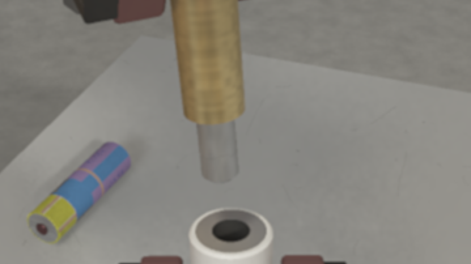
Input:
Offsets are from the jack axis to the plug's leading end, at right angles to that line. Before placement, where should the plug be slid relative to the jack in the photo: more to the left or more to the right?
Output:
It should be slid more to the right.
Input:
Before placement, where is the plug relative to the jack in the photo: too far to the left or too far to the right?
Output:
It's too far to the left.
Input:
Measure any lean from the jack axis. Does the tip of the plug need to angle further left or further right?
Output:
Further left
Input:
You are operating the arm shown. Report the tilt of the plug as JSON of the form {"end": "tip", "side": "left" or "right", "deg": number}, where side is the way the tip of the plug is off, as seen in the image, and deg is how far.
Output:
{"end": "tip", "side": "right", "deg": 3}
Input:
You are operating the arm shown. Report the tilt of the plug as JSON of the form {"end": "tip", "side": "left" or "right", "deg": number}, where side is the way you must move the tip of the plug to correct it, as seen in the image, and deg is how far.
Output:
{"end": "tip", "side": "left", "deg": 3}
